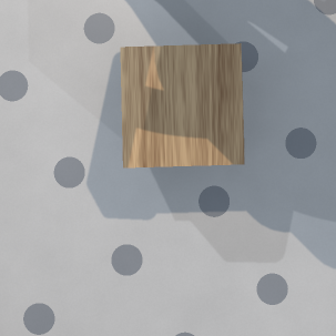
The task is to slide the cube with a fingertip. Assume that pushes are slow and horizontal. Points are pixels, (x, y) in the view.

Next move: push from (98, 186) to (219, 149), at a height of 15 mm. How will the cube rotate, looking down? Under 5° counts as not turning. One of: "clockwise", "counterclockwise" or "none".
counterclockwise
